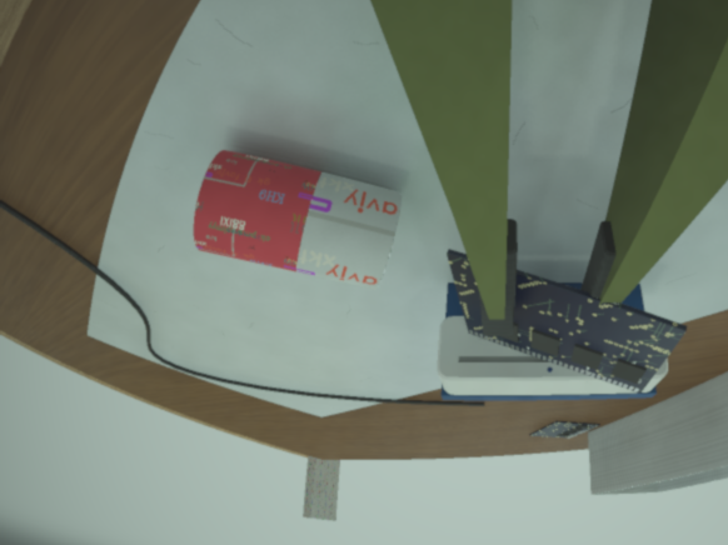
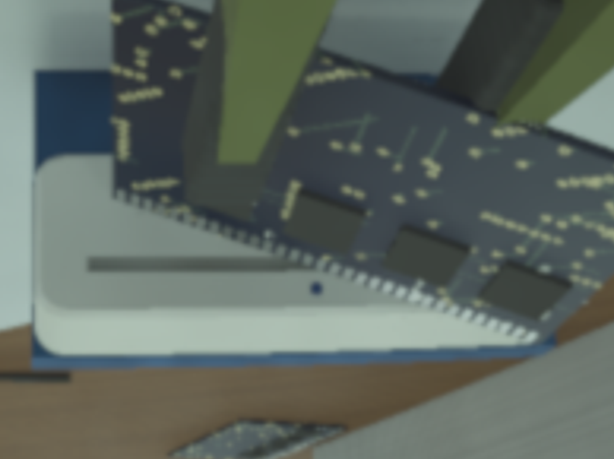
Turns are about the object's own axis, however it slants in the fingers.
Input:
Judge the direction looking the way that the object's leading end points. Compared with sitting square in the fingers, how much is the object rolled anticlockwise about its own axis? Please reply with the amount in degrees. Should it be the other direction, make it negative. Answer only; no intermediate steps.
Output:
-22.4
